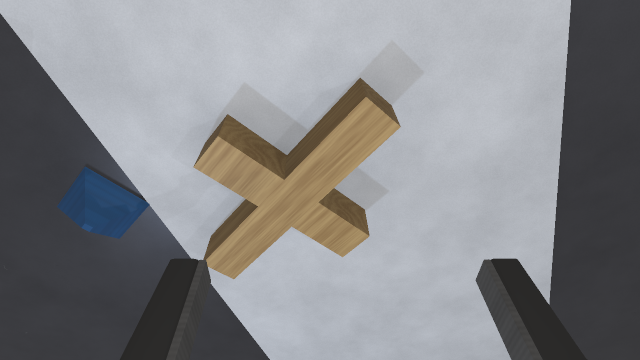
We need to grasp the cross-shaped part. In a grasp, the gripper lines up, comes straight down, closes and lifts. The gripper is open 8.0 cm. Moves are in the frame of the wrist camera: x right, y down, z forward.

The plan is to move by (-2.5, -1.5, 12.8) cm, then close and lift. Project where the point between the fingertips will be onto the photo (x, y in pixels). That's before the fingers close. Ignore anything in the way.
(293, 198)

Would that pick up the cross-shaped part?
Yes
